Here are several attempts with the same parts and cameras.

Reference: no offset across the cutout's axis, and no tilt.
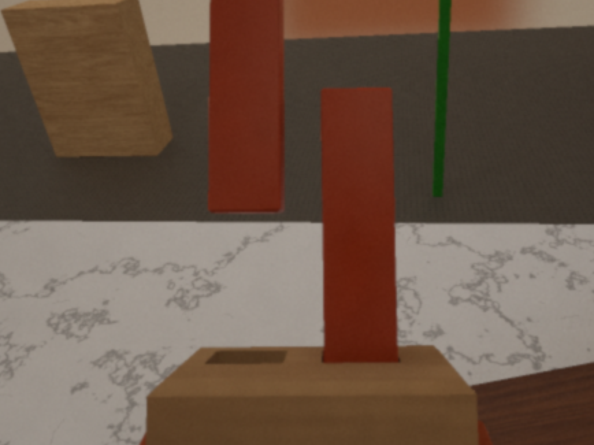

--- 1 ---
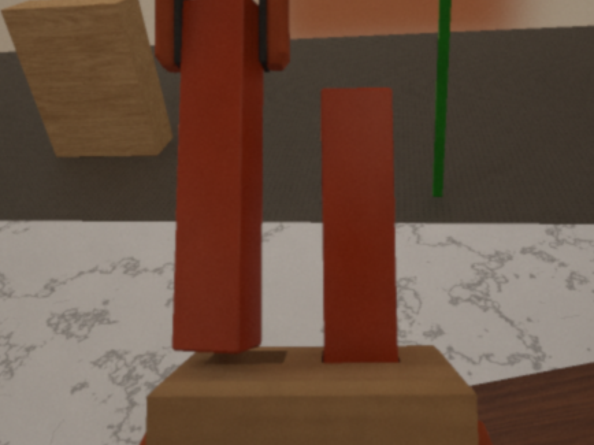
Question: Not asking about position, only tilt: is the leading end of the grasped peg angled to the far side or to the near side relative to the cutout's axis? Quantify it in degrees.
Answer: Near side, 4.2°
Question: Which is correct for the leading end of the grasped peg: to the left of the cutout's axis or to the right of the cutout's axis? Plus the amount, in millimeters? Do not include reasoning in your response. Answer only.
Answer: Left, 5.9 mm
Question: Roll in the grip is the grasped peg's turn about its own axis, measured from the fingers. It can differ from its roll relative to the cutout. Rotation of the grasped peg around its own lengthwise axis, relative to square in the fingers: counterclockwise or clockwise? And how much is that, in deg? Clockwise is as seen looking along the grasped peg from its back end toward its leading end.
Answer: Clockwise, 17.6°
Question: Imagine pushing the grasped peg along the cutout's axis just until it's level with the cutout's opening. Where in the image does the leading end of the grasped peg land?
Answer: (217, 363)
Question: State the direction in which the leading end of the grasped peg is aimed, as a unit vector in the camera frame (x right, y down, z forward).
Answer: [0.01, 0.99, -0.16]

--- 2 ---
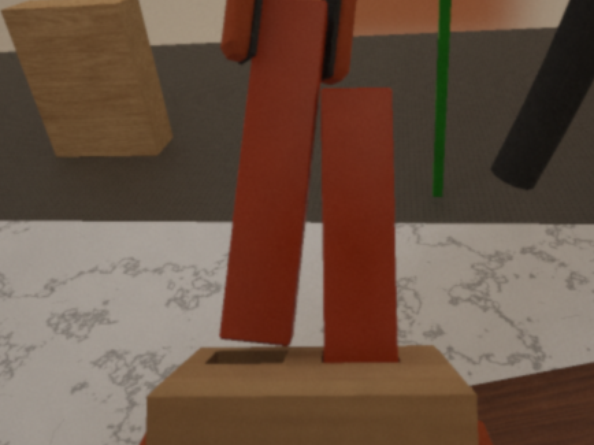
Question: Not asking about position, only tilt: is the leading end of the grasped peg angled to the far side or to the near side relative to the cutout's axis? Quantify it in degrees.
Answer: Far side, 1.3°
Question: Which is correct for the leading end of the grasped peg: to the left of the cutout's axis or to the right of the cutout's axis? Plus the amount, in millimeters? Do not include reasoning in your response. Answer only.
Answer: Right, 1.9 mm
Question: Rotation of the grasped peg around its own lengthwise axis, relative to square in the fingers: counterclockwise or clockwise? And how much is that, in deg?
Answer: Clockwise, 29.0°
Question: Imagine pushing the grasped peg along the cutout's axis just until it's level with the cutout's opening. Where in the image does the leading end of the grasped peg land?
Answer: (257, 353)
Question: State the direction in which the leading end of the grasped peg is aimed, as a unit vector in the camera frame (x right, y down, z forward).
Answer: [-0.10, 0.99, -0.08]

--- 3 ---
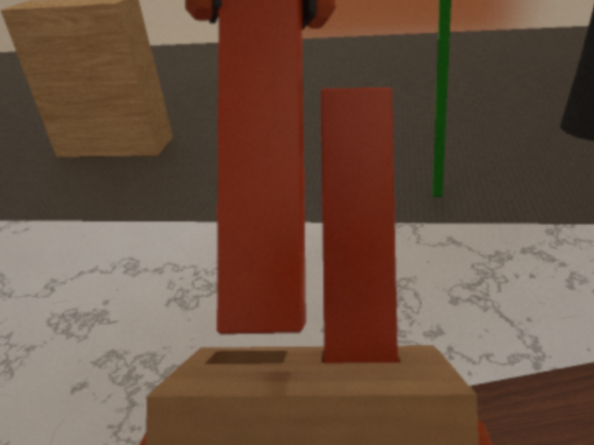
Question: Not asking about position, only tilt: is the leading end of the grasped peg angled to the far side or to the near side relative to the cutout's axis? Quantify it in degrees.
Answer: Near side, 2.5°
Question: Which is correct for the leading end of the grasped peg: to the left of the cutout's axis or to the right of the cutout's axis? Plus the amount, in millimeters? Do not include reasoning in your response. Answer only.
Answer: Right, 2.9 mm
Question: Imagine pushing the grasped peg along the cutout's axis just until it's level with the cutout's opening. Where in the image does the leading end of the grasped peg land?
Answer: (263, 378)
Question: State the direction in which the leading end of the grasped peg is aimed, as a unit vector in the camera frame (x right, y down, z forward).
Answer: [0.02, 0.99, -0.13]

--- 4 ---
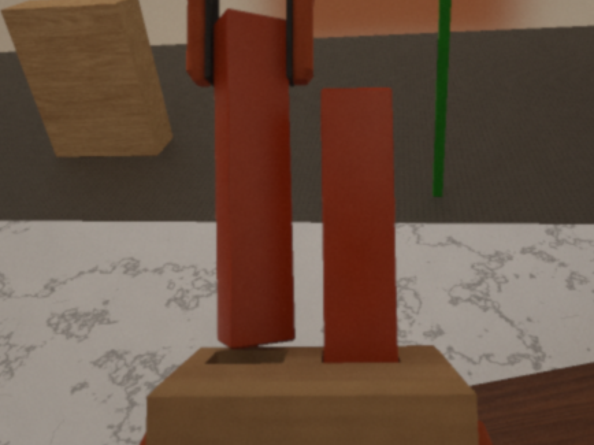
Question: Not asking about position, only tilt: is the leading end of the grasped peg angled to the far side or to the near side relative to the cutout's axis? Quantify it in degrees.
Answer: Near side, 1.2°
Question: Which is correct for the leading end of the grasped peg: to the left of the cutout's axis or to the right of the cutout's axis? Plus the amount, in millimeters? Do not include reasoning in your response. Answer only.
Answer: Right, 1.7 mm
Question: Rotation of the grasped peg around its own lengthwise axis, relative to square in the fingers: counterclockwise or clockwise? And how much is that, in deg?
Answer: Counterclockwise, 29.6°
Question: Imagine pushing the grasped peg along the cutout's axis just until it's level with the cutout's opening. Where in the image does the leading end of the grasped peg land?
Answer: (256, 349)
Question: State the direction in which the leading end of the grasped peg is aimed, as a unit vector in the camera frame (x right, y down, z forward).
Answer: [0.03, 0.99, -0.10]

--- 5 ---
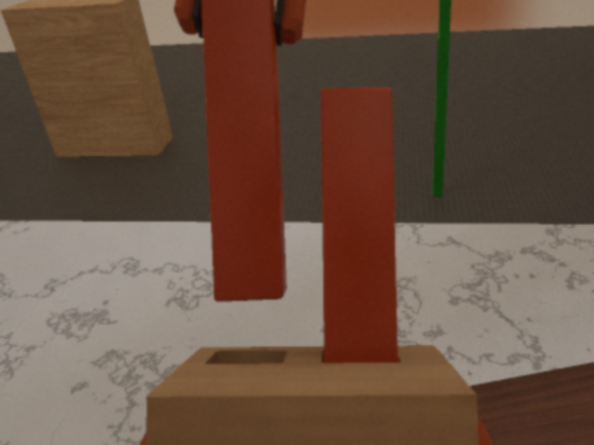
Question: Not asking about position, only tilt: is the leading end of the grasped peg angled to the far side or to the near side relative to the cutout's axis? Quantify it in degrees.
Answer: Far side, 3.5°
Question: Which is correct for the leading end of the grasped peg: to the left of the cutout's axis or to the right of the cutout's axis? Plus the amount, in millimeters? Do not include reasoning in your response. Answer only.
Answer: Right, 0.8 mm
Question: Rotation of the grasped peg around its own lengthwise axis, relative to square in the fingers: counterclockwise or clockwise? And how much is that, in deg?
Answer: Clockwise, 0.9°
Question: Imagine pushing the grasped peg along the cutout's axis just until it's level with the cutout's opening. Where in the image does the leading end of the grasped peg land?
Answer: (252, 350)
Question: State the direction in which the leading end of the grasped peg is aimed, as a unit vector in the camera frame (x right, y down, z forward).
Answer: [0.05, 1.00, -0.02]

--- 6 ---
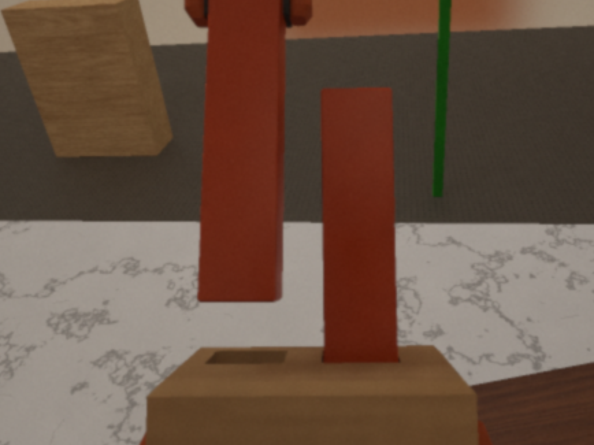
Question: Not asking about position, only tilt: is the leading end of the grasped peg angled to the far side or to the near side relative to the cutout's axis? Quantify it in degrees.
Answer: Near side, 4.9°
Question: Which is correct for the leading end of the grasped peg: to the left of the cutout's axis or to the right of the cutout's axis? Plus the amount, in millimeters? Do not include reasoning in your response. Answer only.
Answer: Left, 1.2 mm
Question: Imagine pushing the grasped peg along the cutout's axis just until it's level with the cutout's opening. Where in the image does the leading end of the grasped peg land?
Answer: (241, 367)
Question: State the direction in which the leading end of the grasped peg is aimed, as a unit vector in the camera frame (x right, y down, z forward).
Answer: [0.00, 0.99, -0.17]

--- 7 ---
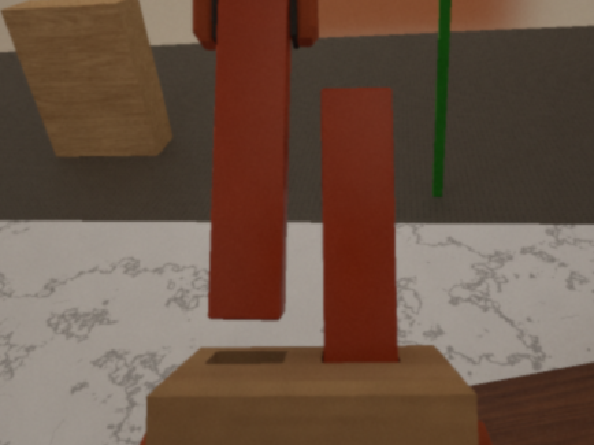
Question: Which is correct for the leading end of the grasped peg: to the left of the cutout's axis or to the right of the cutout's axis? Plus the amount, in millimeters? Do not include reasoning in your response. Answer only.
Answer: 0.0 mm
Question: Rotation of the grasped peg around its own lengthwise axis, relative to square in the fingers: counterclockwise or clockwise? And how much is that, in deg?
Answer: 0.0°
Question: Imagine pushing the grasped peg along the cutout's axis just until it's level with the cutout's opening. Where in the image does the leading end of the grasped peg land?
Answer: (248, 356)
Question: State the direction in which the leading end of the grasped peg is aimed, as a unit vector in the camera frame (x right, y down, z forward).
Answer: [-0.01, 1.00, -0.08]
